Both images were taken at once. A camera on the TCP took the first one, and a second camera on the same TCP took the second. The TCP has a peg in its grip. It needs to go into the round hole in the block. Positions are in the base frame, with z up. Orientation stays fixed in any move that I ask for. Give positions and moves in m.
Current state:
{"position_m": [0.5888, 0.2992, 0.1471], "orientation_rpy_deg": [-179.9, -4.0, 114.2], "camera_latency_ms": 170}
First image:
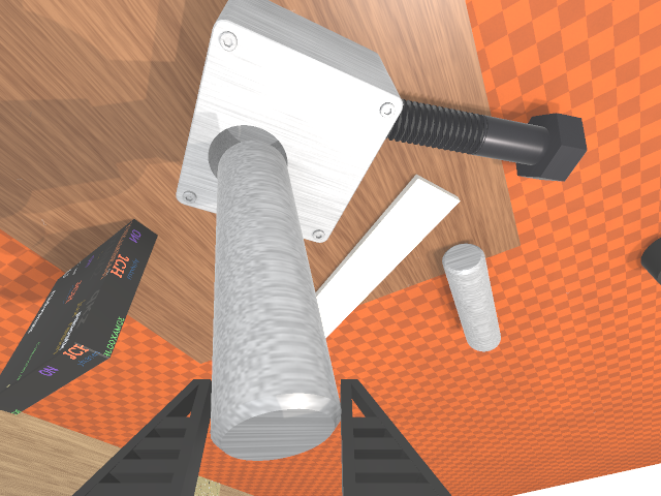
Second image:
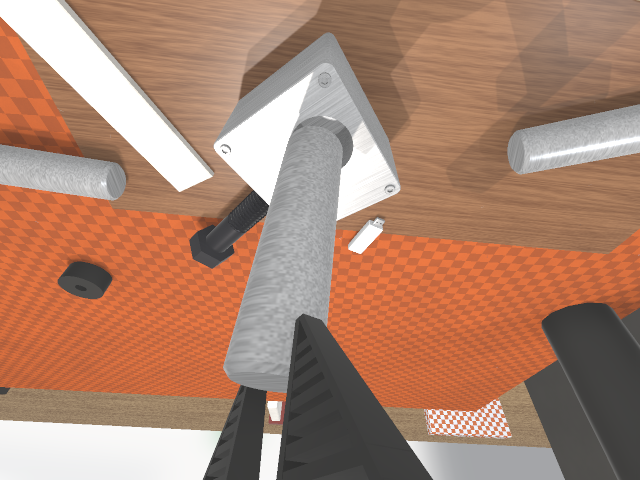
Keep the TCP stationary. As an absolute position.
[0.5888, 0.2992, 0.1471]

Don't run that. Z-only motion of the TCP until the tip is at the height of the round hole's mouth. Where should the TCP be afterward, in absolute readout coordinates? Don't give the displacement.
[0.5888, 0.2992, 0.1455]
